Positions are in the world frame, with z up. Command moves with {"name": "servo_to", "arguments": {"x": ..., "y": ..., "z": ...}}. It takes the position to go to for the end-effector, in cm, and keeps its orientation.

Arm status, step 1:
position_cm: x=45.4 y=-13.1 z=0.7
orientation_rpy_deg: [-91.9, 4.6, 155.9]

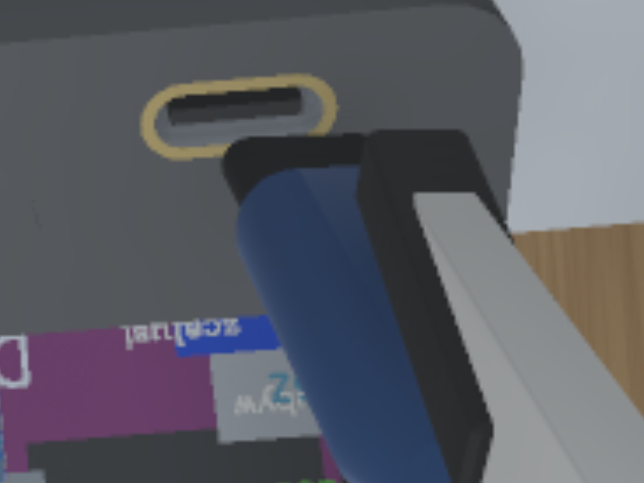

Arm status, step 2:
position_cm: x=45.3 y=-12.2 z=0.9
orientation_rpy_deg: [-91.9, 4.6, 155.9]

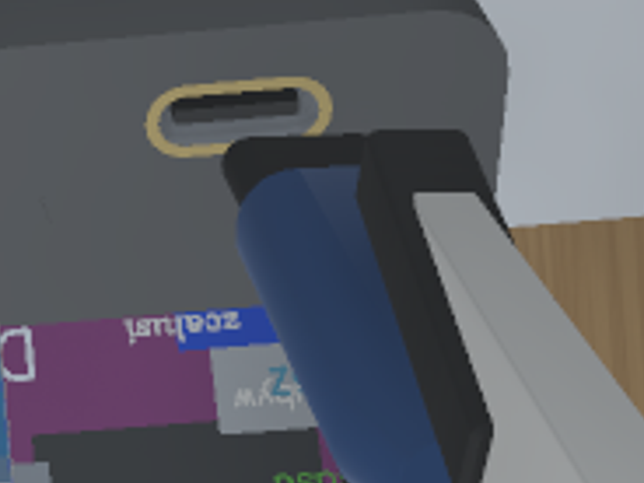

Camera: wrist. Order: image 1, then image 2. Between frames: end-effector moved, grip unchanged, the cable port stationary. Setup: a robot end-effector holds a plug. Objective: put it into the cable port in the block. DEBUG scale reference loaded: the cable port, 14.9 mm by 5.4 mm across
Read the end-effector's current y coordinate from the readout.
-12.2 cm
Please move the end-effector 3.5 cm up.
{"name": "servo_to", "arguments": {"x": 45.3, "y": -12.2, "z": 4.4}}
